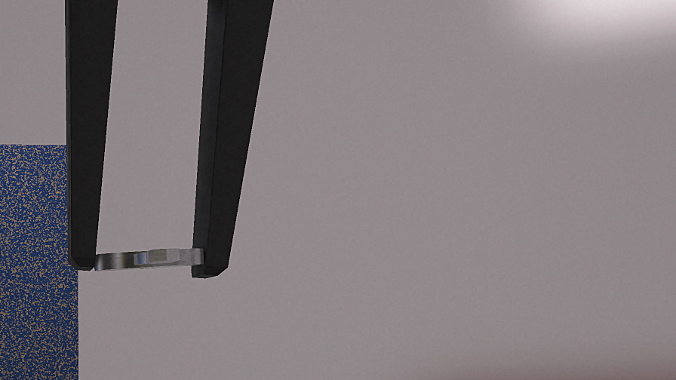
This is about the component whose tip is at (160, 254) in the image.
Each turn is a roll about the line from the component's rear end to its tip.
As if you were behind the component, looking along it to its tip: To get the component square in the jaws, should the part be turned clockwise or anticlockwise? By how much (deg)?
7.3° anticlockwise
